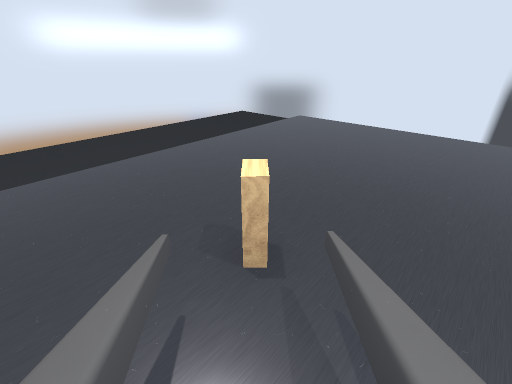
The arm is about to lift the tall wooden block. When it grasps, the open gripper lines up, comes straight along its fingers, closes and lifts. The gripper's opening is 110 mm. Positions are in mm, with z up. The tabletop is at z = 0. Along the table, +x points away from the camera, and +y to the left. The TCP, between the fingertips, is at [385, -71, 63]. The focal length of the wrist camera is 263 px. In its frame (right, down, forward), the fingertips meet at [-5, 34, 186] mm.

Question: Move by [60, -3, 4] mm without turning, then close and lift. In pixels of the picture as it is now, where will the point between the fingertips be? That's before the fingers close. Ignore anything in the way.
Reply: [253, 195]

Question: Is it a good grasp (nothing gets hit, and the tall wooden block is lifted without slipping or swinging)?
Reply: Yes
